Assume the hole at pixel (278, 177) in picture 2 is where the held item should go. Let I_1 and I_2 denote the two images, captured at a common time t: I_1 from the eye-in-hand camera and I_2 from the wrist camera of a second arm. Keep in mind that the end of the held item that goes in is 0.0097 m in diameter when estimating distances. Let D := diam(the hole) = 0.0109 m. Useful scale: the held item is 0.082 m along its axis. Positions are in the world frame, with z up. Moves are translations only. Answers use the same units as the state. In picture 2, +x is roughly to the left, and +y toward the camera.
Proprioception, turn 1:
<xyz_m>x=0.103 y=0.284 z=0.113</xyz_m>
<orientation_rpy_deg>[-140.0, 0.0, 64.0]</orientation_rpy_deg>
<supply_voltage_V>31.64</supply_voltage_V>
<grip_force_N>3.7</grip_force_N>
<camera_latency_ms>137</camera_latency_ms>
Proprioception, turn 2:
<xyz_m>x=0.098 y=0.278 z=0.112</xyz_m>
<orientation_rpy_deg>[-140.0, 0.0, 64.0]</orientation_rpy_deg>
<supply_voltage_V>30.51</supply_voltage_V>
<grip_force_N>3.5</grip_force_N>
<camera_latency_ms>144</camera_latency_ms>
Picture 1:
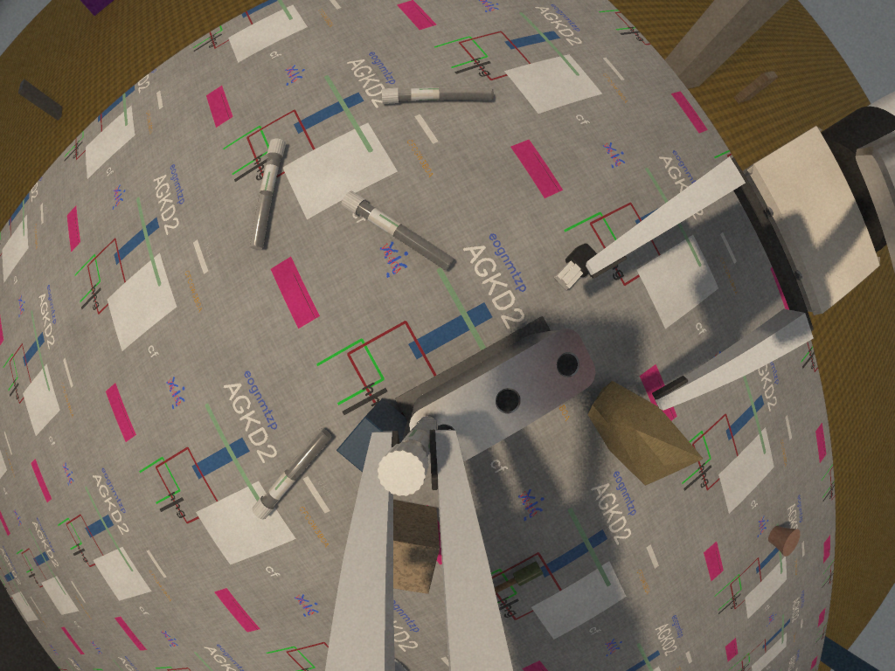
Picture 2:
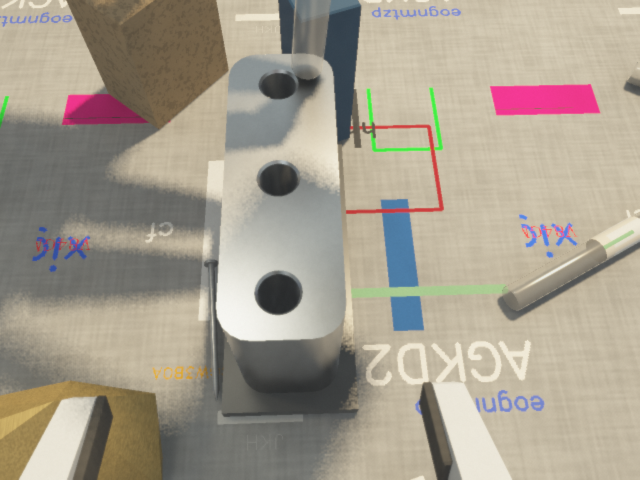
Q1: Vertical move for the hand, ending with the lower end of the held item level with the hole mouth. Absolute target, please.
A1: x=0.098 y=0.278 z=0.110
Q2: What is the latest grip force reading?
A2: 3.5 N
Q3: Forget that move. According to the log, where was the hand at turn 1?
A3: x=0.103 y=0.284 z=0.113
